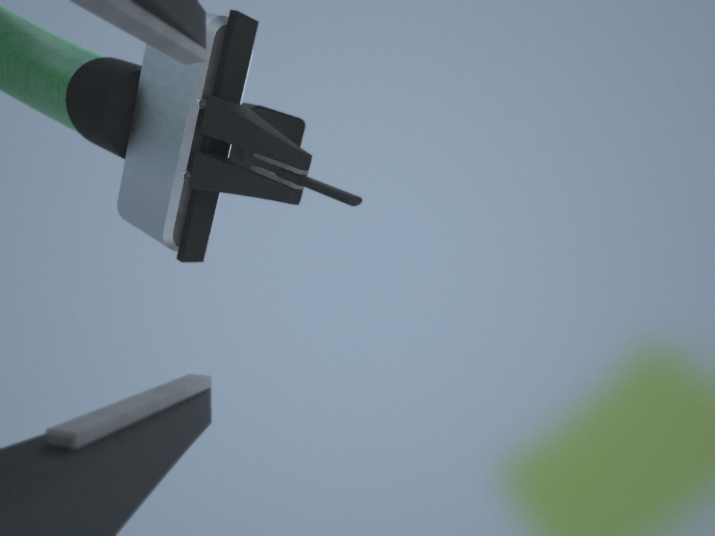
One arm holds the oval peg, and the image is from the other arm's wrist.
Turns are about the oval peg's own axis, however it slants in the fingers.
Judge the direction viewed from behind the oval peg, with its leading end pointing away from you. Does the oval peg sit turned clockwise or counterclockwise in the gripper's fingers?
clockwise

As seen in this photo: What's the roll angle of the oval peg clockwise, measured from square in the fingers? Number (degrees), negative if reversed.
-8

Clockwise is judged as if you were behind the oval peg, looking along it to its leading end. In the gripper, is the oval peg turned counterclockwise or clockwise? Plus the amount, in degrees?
clockwise, 8°

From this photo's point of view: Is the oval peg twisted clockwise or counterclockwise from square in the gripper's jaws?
counterclockwise
